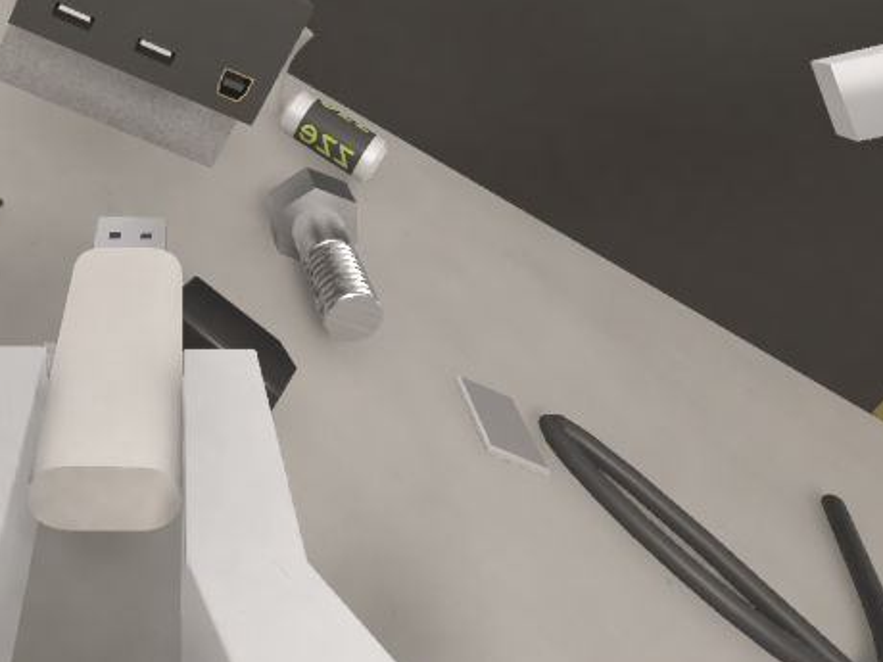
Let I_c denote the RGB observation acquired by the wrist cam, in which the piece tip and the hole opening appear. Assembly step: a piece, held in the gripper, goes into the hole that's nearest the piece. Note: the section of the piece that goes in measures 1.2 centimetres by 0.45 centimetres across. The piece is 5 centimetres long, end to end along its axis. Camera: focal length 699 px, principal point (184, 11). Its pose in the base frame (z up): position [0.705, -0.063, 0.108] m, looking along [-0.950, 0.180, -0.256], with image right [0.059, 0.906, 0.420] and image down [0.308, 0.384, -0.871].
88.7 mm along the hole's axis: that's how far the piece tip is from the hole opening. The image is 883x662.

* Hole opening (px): (154, 51)
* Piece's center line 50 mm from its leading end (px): (104, 496)
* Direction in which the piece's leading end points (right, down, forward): [-0.01, -0.29, 0.96]
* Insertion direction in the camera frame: [0.00, -0.28, 0.96]
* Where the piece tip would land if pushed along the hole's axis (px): (152, 55)
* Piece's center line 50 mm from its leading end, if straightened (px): (102, 493)
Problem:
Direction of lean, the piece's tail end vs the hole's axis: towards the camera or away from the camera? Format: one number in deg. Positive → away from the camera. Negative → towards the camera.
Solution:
0
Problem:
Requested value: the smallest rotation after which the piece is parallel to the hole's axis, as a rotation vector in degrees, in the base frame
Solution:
[0, 0, 0]
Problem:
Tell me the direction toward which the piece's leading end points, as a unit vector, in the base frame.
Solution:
[-1.00, 0.05, 0.01]
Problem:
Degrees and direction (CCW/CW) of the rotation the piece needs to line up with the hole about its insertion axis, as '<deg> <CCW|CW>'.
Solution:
23 CW
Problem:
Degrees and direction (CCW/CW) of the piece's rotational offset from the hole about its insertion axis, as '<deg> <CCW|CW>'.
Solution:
23 CCW
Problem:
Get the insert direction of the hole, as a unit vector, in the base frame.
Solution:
[-1.00, 0.06, 0.00]
